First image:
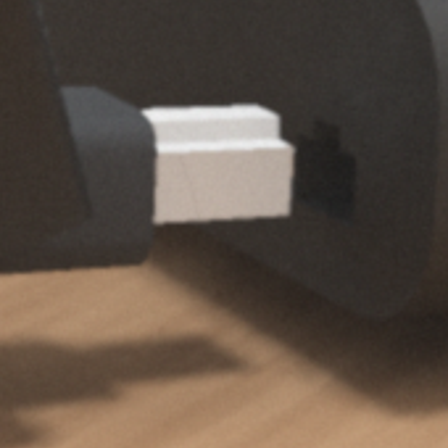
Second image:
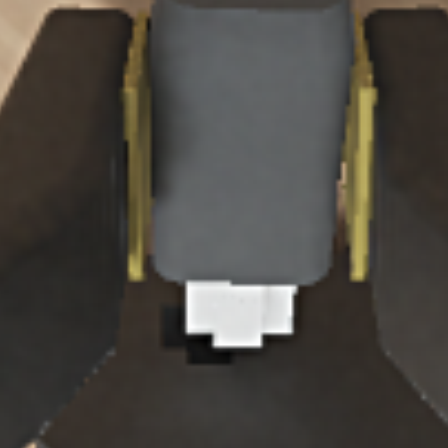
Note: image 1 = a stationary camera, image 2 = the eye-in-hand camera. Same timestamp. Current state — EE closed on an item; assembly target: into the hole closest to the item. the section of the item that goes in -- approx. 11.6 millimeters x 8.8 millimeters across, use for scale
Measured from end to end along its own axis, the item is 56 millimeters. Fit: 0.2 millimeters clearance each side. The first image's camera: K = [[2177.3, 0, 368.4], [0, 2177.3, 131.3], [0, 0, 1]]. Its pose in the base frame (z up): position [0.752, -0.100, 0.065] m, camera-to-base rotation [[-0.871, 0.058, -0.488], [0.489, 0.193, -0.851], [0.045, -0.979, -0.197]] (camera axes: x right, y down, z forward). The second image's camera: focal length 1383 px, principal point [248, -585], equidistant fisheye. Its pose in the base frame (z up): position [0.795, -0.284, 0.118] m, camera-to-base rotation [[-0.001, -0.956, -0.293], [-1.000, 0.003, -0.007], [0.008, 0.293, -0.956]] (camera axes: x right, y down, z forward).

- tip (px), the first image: [266, 167]
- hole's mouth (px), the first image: [324, 179]
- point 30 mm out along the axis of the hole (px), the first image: [30, 202]
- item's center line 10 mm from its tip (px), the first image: [170, 171]
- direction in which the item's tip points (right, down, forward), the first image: [0.89, -0.04, 0.46]
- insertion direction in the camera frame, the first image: [0.87, -0.06, 0.49]
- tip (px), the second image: [237, 311]
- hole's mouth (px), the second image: [210, 327]
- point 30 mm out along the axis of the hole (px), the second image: [205, 168]
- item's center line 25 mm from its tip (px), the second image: [244, 180]
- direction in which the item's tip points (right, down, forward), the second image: [-0.03, 0.95, 0.31]
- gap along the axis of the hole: 4.7 mm
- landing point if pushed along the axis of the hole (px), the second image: [238, 332]
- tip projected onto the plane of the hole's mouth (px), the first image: [309, 164]
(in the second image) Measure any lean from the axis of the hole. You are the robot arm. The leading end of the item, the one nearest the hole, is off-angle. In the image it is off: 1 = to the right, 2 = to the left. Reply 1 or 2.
2
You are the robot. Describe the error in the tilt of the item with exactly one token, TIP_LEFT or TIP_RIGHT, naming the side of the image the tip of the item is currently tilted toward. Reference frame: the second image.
TIP_LEFT
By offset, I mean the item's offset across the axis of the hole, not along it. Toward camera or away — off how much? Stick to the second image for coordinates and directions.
1.0 mm toward the camera.
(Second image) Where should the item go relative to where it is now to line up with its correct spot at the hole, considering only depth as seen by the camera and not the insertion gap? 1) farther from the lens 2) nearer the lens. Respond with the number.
1
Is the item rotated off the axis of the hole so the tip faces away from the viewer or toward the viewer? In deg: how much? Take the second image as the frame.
away, 1.0°
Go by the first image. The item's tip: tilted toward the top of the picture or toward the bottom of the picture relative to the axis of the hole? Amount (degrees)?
down, 1.4°
